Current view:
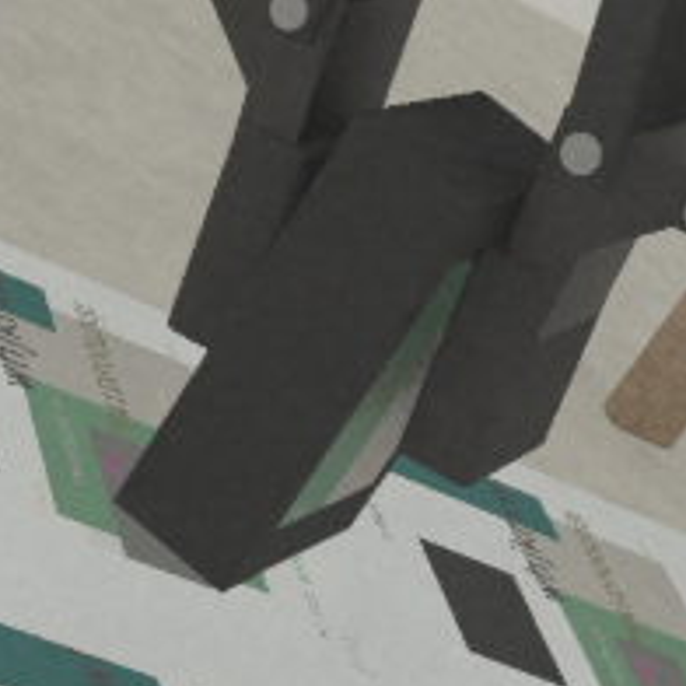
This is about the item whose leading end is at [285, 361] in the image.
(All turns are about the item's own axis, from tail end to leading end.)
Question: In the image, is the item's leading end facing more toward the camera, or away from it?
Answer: Toward
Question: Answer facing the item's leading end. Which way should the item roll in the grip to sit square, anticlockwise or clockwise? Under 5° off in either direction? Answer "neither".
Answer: Anticlockwise
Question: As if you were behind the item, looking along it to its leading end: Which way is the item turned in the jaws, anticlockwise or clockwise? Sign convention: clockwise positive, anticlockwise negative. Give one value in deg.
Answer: -11
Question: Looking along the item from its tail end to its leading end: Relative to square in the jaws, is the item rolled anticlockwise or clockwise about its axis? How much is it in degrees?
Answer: Anticlockwise, 11°
